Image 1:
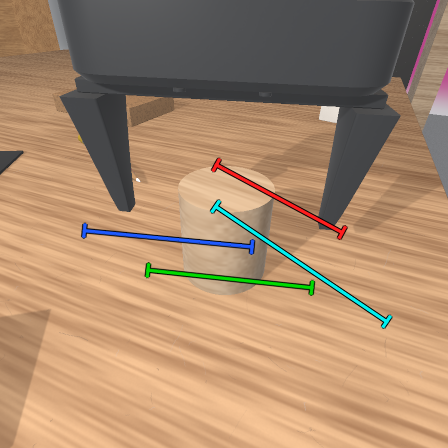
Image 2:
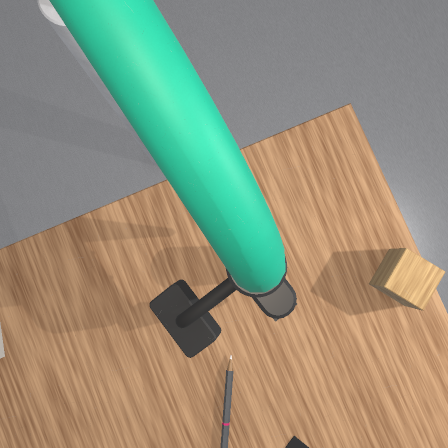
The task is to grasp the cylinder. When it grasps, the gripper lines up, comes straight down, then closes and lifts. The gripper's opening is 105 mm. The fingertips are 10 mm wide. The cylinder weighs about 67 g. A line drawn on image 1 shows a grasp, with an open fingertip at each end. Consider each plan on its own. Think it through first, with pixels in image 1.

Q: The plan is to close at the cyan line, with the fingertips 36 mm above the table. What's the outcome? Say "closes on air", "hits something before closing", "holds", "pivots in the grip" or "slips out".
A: Open fingertips: (215, 206) and (386, 321)
Way in: a finger hits the cylinder at (205, 175).
Answer: hits something before closing

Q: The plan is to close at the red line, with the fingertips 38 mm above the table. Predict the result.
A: Open fingertips: (216, 164) and (342, 232)
Way in: clear.
Between the pads: nothing. They close 6 mm to the side of it.
Answer: The fingers miss it, and close on air.
